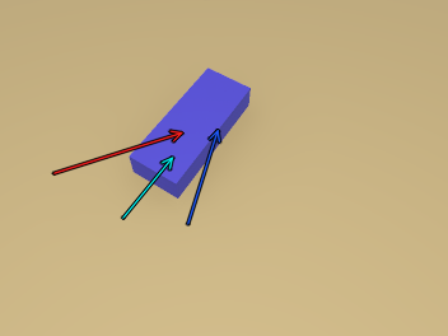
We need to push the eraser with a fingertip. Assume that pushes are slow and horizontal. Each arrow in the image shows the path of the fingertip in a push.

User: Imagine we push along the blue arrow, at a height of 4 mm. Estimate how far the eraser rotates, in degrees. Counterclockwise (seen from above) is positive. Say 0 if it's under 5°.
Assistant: 0
